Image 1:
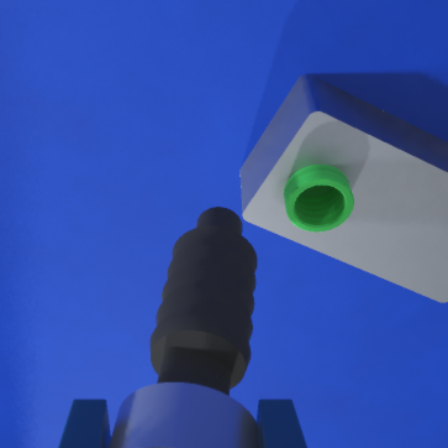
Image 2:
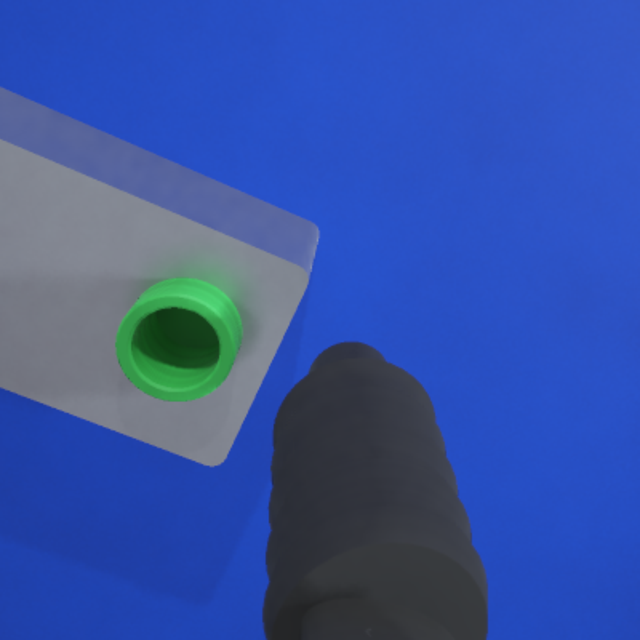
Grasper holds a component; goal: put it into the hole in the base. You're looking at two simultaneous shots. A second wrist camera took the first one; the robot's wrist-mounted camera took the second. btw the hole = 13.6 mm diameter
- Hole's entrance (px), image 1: (319, 206)
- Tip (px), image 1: (219, 224)
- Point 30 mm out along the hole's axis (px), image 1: (338, 283)
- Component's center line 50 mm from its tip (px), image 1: (194, 381)
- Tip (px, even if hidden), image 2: (348, 377)
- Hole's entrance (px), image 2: (175, 349)
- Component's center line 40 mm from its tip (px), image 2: (375, 587)
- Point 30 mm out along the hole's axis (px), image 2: (108, 468)
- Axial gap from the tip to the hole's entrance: 10 mm
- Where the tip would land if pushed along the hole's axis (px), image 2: (351, 347)
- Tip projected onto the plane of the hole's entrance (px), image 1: (219, 203)

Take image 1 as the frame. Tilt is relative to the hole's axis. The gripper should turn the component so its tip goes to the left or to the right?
So the tip goes to the left.

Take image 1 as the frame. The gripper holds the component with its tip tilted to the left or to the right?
The tip is tilted to the right.
